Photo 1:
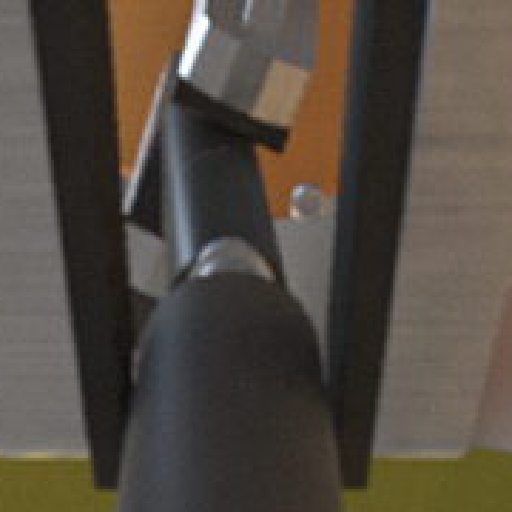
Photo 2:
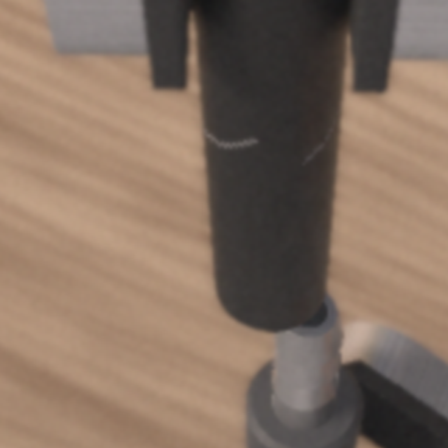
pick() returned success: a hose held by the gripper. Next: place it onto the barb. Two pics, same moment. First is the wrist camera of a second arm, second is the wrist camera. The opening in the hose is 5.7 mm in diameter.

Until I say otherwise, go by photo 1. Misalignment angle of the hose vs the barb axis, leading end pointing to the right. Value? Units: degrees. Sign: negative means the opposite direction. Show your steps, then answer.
Leading end at [229, 312]
50 mm back along its center line: [206, 134]
If it were straight, that would be at [229, 142]
The difference has a component of 23.8 px to the left
At about 11.01 px/mm, that's 23.8 / 11.01 = 2.2 mm
Its rear end leans asin(2.2 / 50) = 3° that way, so its leading end points to the right
=> 3

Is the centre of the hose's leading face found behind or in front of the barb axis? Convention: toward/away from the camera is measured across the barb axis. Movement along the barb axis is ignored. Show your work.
Photo 1: leading end at [229, 312], barb at [230, 273]
Photo 2: leading end at [270, 282], barb at [309, 311]
Let g be the gap along the axis, d the offset away from photo 1's camera, and s the offset to the right in photo 1
s ≈ 0.0 mm
In photo 1 it looks -2.4 mm out along the axis: 0.27 g - 0.96 d = -2.4
In photo 2 it looks 1.9 mm out along the axis: 0.45 g + 0.31 d + 0.84 s = 1.9
Solving: g = 2.1 mm, d = 3.1 mm
=> Behind

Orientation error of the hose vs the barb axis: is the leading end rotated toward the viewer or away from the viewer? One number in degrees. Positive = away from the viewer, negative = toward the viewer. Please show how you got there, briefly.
Leading end at [229, 312]
50 mm back along its center line: [206, 134]
If it were straight, that would be at [229, 142]
The difference has a component of 8.8 px toward the viewer
At about 11.83 px/mm, that's 8.8 / 11.83 = 0.7 mm
Its rear end leans asin(0.7 / 50) = 1° that way, so its leading end points away from the viewer
=> 1
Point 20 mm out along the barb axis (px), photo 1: [230, 194]
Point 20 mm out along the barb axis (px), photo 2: [319, 163]
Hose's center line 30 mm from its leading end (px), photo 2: [271, 42]
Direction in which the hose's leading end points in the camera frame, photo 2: [-0.01, 0.35, 0.94]
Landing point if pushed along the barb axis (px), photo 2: [270, 296]
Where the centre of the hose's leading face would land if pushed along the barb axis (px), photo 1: [229, 323]

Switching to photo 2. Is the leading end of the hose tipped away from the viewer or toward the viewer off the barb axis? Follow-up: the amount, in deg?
Away, 3°

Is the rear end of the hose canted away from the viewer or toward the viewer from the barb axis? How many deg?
Toward, 3°

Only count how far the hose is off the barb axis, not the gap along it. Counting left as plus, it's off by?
2.9 mm

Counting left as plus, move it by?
-2.9 mm
